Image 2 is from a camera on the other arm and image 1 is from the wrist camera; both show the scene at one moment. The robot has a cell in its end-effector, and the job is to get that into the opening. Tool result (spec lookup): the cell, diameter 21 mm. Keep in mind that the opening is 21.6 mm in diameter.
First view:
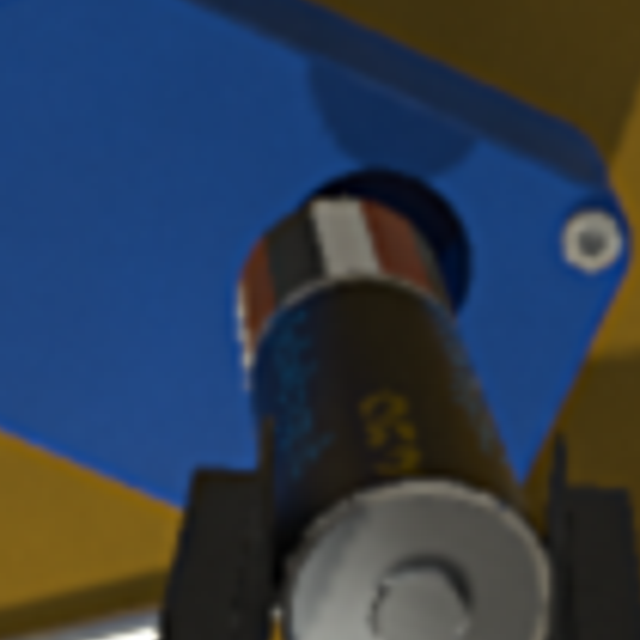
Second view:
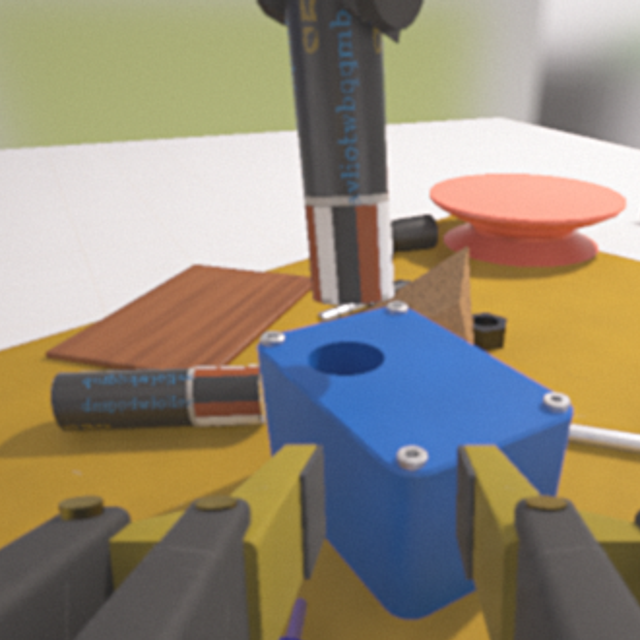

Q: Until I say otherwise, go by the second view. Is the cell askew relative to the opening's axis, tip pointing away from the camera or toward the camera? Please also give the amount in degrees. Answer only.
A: 10° toward

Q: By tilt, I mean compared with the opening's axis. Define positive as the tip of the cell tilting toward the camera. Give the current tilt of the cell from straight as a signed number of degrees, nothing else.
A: 10

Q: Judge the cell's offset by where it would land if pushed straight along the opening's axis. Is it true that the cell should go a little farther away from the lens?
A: Yes
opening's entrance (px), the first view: (376, 264)
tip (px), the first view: (338, 295)
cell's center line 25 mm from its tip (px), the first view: (361, 386)
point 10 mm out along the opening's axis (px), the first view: (373, 283)
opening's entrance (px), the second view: (346, 357)
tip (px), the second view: (353, 297)
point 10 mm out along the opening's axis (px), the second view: (344, 324)
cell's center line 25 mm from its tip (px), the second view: (346, 193)
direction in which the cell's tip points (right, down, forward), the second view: [0.03, 0.90, 0.44]
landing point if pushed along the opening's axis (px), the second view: (355, 361)
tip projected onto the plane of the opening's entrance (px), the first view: (346, 260)
